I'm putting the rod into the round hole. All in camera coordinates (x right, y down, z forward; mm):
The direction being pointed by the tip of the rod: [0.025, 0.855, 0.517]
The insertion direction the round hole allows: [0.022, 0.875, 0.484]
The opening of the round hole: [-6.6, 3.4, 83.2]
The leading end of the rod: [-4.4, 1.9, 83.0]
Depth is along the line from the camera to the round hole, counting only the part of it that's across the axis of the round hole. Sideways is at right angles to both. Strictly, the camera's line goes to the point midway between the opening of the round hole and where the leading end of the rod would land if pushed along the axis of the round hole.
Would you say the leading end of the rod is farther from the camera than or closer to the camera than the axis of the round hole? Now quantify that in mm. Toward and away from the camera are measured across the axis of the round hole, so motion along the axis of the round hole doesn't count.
0 mm

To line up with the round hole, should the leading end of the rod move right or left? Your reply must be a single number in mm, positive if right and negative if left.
-2

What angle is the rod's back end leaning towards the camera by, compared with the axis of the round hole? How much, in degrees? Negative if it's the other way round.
2.2
